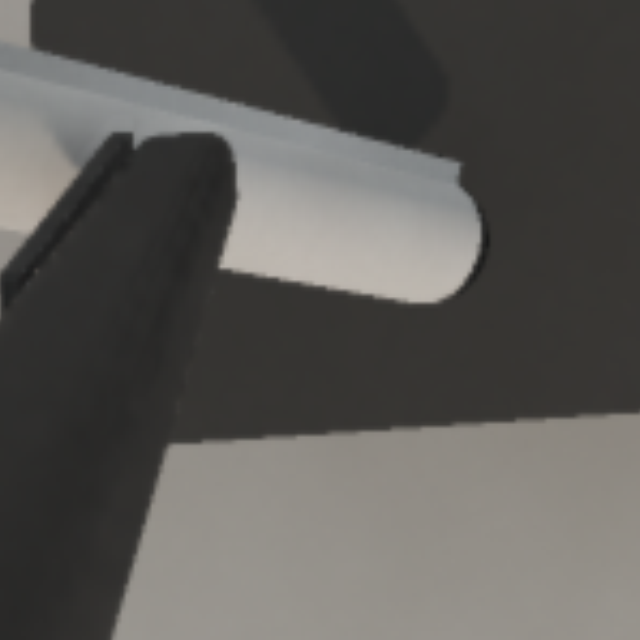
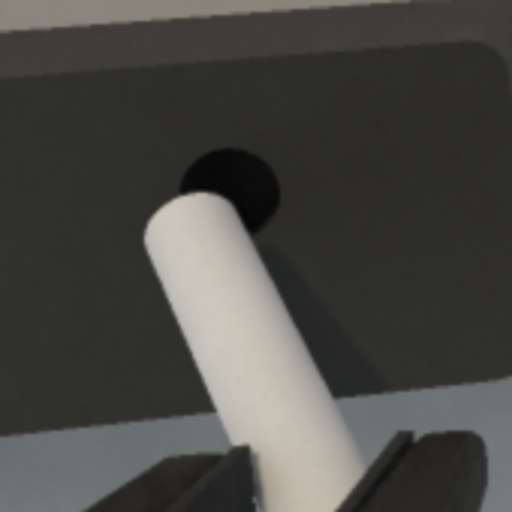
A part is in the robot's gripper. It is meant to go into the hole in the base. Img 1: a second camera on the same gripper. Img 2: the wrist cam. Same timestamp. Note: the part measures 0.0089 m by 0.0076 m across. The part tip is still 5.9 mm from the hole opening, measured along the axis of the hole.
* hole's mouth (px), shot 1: (423, 239)
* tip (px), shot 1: (435, 242)
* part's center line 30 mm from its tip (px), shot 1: (108, 171)
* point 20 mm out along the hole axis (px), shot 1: (354, 330)
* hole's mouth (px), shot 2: (229, 195)
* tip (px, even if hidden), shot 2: (190, 227)
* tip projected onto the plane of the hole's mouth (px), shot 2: (207, 210)
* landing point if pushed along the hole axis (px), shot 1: (453, 218)

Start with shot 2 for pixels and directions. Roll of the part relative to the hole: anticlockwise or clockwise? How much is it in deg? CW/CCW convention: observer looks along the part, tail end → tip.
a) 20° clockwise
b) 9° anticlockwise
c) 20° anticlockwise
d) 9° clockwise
d

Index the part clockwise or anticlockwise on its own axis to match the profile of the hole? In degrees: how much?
anticlockwise, 9°

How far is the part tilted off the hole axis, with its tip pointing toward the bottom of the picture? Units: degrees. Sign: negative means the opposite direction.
-21

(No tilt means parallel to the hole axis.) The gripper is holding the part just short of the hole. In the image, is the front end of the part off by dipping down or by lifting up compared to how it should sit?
up

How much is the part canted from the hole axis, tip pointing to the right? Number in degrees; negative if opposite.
-25

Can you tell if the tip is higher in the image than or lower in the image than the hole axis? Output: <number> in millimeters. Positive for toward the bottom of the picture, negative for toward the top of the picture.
1.3

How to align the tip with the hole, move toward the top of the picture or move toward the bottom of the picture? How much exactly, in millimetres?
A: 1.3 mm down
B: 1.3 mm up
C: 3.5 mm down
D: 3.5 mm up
B

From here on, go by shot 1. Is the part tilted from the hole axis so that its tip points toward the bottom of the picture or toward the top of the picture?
down
